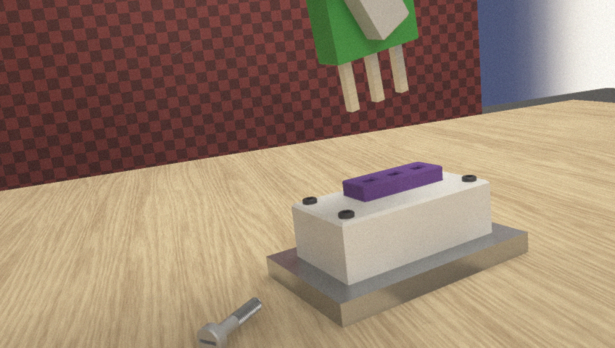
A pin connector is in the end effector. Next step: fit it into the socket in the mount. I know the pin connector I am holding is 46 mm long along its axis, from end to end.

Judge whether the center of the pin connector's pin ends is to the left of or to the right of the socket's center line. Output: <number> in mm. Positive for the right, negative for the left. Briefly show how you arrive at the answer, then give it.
Lower end at [378, 100], socket at [392, 173]
Gap along the axis ≈ 29.8 mm
Pushed straight in, it lands at [384, 175]
Its miss has a component of 8.3 px to the left
Scale that way ≈ 2.54 px/mm
Offset = 8.3 / 2.54 = 3.3 mm
Final answer: -3.3
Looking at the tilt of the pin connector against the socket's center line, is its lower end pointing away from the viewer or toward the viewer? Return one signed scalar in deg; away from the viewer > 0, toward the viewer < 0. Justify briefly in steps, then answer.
If it were straight, the pin connector would be seen about 84° from end-on
It's seen about 75° from end-on
Its top leans 84 - 75 = 9° toward the viewer, so its lower end points away from the viewer
Final answer: 9
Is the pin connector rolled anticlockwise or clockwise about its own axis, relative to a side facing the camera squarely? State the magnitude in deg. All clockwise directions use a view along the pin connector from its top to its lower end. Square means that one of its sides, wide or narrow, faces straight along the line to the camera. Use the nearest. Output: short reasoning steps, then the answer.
Across its lower end, its midline runs from [349, 111] to [405, 89]
Square to the camera, that would run from [343, 107] to [414, 93]
So it's rolled about 35° anticlockwise
Final answer: Anticlockwise, 35°
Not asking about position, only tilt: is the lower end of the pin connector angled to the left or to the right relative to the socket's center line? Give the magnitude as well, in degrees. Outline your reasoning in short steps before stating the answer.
Lower end at [378, 100]
20 mm back along its center line: [369, 48]
If it were straight, that would be at [373, 47]
The difference has a component of 4.6 px to the left
At about 2.7 px/mm, that's 4.6 / 2.7 = 1.7 mm
Its top leans asin(1.7 / 20) = 5° that way, so its lower end points to the right
Final answer: Right, 5°
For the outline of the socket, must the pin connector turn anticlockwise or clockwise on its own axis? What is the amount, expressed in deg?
0°
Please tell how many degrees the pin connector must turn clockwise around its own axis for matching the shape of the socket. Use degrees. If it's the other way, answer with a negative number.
0
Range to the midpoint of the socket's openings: 21.7 cm
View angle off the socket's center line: 76°
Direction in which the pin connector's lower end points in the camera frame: [0.21, 0.91, 0.36]
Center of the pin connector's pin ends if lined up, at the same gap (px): [386, 98]
